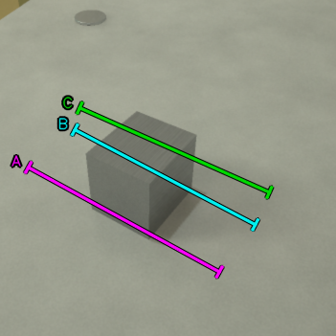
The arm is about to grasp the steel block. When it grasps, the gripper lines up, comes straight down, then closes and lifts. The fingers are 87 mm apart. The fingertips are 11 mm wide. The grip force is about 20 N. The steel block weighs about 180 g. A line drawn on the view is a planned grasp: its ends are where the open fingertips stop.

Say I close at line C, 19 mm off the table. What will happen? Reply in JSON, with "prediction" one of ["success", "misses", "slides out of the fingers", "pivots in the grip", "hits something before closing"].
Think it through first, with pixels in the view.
Open fingertips: (79, 107) and (269, 192)
Way in: clear.
The fingers overlap it by 9 mm from their tips.
Width at the pads: 26 mm
Once gripped, the pads press on it head-on.
Weight: about 180 g
Center of mass: (142, 173), 13 mm horizontally from the middle of where it's gripped
The pads can hold that.
Answer: {"prediction": "success"}
